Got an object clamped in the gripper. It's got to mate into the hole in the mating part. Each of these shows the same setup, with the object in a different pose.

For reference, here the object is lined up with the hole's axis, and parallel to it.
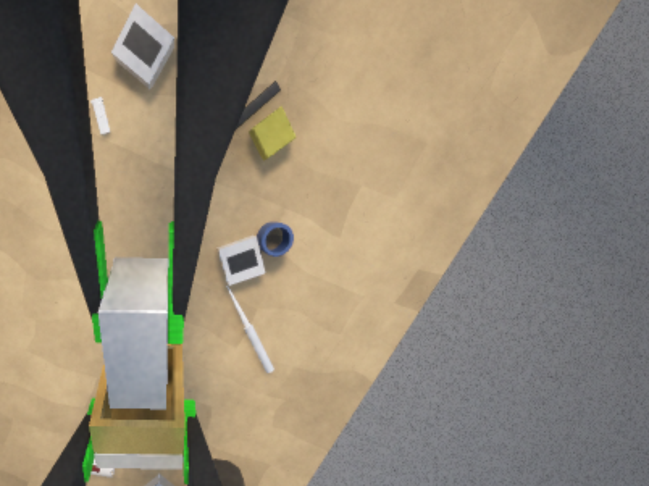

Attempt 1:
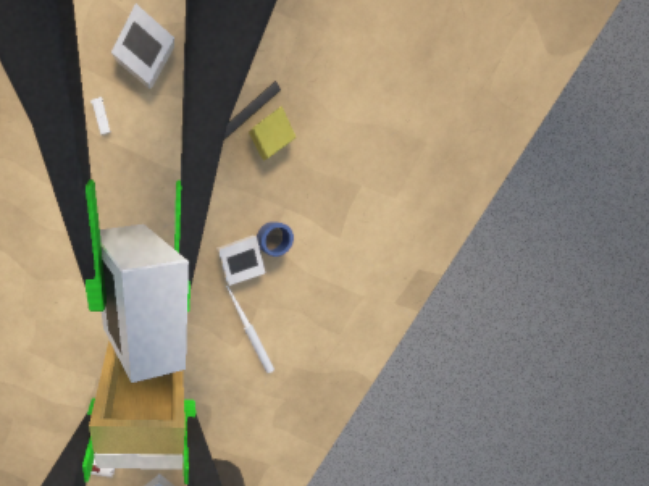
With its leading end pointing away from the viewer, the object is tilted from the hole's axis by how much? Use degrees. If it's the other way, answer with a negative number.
-2
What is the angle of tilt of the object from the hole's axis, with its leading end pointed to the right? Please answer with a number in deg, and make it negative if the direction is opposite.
1
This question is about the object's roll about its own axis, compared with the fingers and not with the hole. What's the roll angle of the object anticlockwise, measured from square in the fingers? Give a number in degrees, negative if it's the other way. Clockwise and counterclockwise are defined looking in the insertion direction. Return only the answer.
22
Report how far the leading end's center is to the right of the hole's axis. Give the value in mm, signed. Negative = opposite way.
0.3
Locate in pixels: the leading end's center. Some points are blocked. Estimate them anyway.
(141, 348)
